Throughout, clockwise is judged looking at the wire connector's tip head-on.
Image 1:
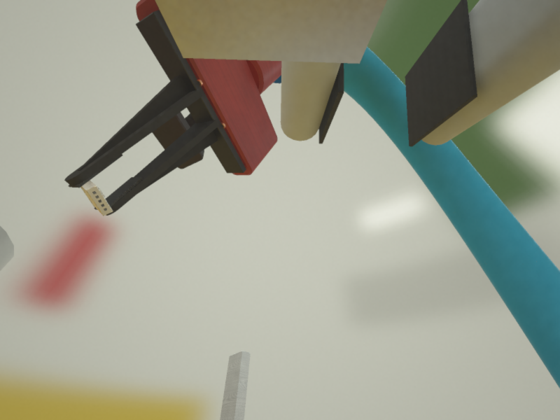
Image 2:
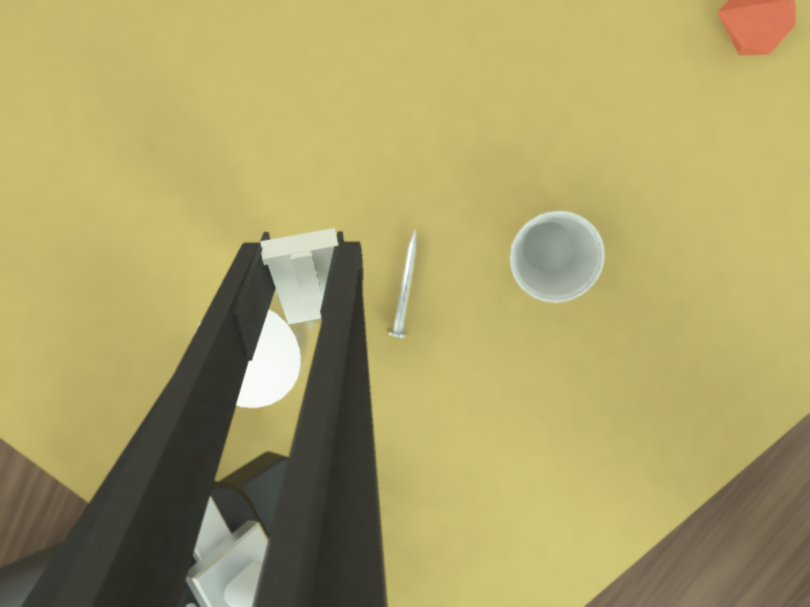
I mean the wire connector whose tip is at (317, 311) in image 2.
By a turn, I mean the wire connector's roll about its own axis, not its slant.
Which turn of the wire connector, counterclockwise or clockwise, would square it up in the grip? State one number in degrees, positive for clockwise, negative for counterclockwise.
-13

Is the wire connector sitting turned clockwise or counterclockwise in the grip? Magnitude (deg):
13 degrees clockwise
